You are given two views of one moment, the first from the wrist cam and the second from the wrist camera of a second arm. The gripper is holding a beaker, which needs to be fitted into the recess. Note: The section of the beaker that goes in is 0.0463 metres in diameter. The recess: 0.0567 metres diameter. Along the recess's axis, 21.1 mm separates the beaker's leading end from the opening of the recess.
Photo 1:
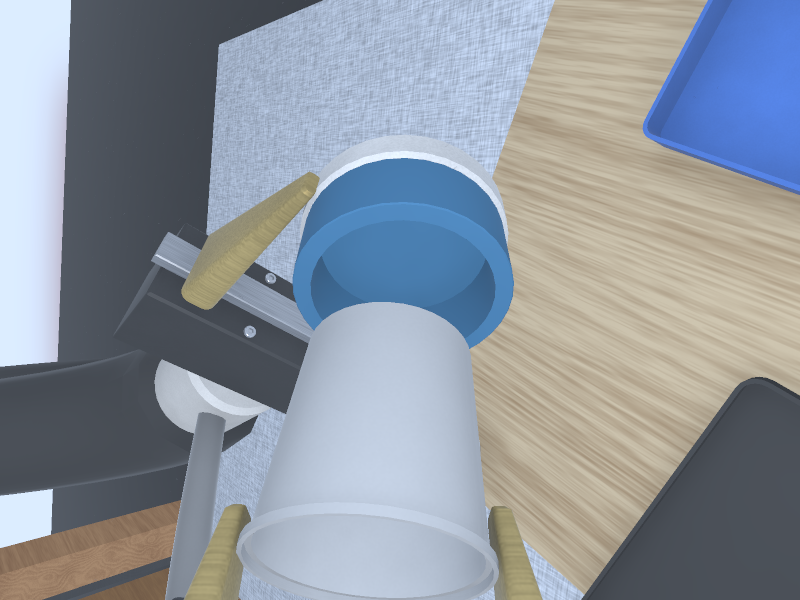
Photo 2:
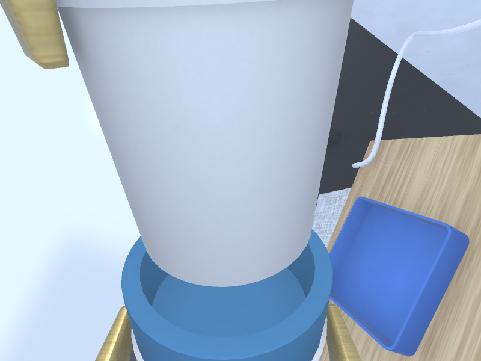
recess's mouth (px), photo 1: (402, 296)
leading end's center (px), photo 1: (389, 359)
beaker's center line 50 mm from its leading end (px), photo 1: (370, 537)
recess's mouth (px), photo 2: (228, 256)
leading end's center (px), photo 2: (227, 217)
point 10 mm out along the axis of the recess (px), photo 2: (227, 233)
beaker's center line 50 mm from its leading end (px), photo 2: (211, 19)
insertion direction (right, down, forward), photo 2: [0.01, 0.85, 0.52]
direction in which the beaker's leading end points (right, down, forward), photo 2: [0.04, 0.83, 0.56]
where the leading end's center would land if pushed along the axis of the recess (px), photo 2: (229, 270)
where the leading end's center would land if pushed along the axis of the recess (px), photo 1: (391, 307)

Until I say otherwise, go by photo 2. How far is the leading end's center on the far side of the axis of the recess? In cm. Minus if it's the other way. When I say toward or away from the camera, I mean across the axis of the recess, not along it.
-0.6

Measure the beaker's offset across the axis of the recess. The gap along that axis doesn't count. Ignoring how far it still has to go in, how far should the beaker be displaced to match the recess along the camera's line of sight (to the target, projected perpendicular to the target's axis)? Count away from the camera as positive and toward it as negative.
+6 mm

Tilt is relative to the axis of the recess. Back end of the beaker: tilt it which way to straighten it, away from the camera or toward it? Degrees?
Away from the camera, 2.2°

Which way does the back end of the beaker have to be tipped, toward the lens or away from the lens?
Away from the lens

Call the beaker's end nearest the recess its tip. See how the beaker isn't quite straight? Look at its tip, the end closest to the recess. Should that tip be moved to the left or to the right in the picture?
Left

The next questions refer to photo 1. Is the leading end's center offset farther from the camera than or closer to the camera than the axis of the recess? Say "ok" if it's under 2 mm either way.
farther

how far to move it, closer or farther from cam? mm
closer, 5 mm
